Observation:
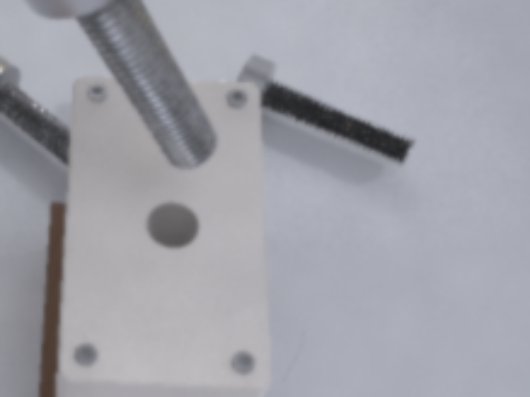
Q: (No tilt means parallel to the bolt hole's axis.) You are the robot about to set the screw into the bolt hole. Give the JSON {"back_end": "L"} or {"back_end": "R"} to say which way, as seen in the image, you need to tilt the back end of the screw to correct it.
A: {"back_end": "R"}

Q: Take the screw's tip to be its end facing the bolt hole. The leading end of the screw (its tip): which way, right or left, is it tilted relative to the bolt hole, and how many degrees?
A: Right, 25.5°

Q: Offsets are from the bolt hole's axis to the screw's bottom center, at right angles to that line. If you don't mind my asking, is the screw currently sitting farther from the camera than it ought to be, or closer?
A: closer

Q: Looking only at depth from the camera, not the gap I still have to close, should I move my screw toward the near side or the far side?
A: Toward the far side.

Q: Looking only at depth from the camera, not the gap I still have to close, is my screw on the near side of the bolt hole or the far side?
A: It's on the near side.
